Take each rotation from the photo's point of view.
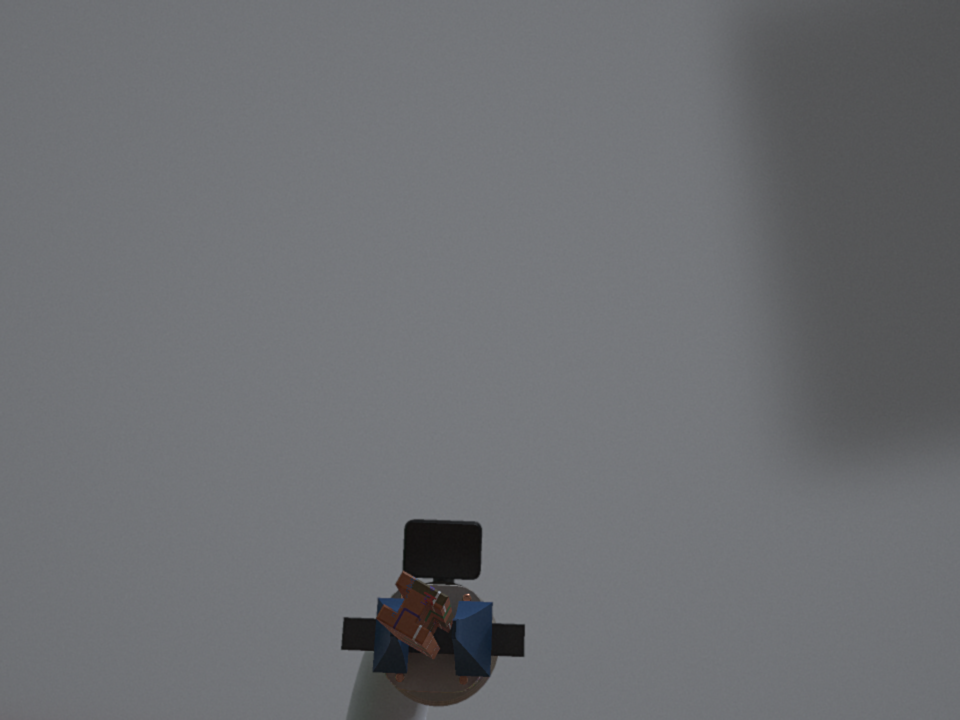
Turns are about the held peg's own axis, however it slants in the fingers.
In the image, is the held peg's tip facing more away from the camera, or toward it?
Toward
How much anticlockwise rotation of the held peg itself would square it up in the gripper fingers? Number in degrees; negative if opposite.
26.6
